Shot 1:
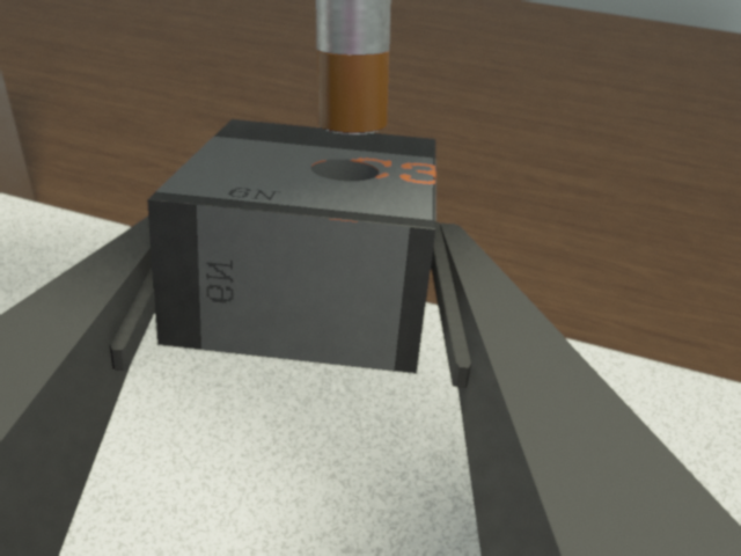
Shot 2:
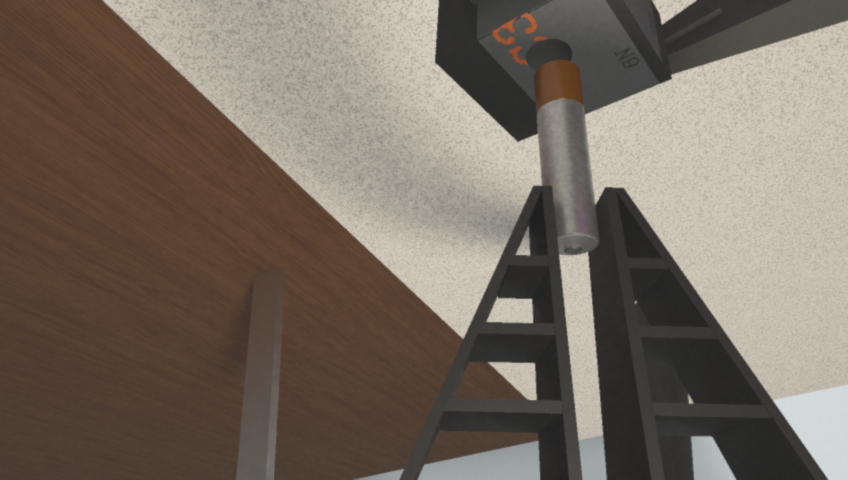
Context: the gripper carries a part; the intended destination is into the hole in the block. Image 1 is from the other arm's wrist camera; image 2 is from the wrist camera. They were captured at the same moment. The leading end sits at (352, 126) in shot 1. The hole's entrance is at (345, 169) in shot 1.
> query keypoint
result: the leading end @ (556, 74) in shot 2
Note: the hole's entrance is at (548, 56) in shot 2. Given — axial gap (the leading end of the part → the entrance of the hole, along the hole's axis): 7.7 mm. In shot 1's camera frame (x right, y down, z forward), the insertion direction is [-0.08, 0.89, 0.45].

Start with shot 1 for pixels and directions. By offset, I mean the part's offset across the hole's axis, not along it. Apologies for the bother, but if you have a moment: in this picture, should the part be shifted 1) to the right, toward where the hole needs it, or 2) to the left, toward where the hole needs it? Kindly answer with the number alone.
2
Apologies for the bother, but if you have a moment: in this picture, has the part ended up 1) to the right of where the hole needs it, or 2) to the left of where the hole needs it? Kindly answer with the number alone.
1
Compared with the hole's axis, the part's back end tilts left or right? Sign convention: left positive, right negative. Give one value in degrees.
3
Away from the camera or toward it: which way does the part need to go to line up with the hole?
away
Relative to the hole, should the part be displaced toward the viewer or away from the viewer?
Away from the viewer
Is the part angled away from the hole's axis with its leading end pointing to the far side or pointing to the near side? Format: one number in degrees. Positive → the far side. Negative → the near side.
-1
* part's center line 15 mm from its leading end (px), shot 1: (353, 22)
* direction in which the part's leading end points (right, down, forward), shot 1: [-0.02, 0.90, 0.44]
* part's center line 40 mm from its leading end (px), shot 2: (571, 228)
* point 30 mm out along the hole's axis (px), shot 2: (554, 157)
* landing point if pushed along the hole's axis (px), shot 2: (555, 50)
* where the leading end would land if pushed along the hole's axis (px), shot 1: (349, 174)
